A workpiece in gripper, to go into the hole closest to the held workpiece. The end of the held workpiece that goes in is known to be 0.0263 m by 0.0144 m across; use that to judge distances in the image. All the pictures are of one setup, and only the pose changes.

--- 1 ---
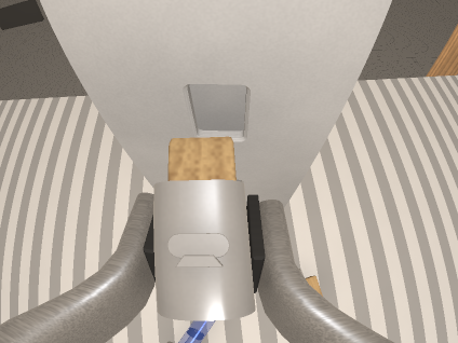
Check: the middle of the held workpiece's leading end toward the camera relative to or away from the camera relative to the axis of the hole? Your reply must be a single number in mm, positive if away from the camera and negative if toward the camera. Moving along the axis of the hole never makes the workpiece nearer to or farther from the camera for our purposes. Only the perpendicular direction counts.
-2.5
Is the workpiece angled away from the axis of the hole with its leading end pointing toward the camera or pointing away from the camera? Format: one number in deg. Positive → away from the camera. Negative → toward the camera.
-7.9
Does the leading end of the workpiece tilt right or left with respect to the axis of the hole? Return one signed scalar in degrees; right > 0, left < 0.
-5.8
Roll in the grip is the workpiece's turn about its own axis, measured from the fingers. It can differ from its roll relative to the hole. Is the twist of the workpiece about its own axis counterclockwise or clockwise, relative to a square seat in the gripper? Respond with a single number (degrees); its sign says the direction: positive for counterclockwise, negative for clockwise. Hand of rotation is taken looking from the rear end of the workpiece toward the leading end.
-0.4

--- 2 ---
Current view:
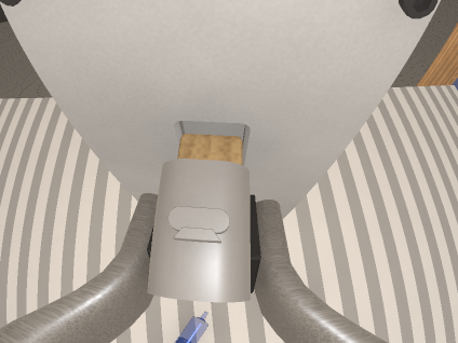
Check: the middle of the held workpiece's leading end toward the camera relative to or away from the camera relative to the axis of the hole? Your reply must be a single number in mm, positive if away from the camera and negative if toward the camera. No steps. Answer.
0.0
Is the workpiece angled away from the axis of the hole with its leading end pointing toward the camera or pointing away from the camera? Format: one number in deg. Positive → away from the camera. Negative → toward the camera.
0.0
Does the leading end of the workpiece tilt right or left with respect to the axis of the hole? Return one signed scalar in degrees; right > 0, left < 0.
0.0
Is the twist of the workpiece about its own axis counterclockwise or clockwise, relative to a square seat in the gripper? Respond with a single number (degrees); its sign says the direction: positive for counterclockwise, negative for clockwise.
0.0
